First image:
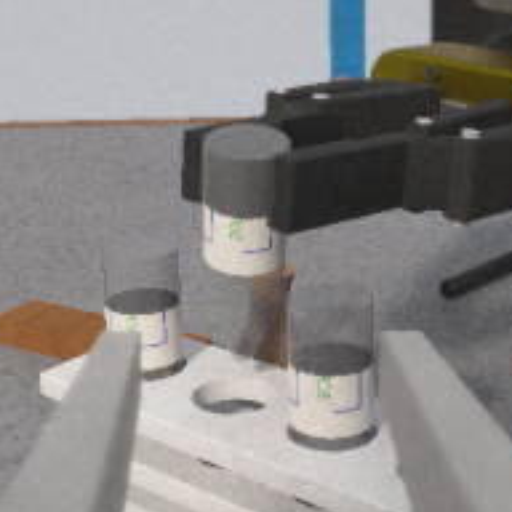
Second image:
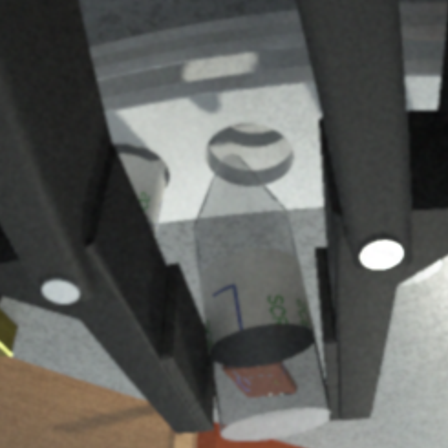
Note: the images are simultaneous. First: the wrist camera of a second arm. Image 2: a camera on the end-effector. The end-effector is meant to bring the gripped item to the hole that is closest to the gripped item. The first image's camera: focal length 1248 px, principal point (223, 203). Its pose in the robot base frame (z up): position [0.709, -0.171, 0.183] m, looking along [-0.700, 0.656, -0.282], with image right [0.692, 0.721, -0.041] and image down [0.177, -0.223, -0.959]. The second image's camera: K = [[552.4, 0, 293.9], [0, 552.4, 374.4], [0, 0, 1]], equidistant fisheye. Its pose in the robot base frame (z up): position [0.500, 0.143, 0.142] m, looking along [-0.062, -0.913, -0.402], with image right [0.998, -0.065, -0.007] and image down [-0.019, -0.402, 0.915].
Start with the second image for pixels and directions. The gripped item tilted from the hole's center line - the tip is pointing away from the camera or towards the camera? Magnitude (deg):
Towards, 3 degrees

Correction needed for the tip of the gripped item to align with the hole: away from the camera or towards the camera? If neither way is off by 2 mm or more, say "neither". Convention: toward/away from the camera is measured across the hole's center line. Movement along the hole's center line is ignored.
Away
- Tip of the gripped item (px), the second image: (230, 161)
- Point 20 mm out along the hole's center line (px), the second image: (244, 214)
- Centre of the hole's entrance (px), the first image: (233, 395)
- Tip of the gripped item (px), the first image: (241, 356)
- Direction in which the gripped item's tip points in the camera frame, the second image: [-0.18, -0.93, 0.31]
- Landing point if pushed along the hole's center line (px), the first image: (242, 384)
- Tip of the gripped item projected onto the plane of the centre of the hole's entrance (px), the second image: (233, 138)

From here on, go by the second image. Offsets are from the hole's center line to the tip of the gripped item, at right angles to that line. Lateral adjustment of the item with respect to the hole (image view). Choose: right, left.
Right

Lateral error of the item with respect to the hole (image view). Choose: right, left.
Left
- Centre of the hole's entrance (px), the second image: (249, 156)
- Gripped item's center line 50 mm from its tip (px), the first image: (245, 196)

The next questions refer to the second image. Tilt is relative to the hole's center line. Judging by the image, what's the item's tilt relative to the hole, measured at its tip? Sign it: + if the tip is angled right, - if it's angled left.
-12°

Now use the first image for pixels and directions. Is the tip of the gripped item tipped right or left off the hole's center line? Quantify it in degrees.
Left, 3 degrees

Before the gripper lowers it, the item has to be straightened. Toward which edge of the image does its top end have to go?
Left
